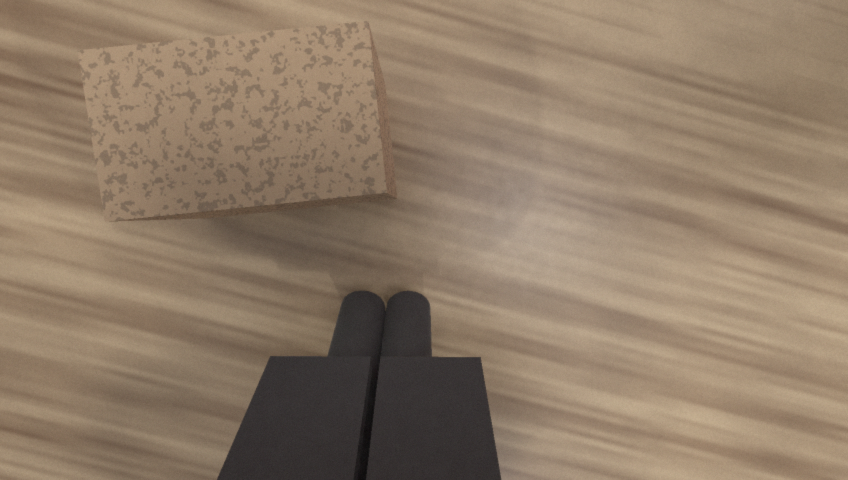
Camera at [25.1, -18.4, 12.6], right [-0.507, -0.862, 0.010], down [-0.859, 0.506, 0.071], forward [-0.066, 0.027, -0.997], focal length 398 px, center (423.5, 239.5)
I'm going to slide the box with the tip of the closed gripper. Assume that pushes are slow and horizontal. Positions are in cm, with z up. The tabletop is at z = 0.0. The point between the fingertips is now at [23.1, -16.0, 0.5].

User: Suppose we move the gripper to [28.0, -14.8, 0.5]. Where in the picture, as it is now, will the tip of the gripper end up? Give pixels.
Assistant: [269, 188]

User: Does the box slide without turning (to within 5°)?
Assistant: No
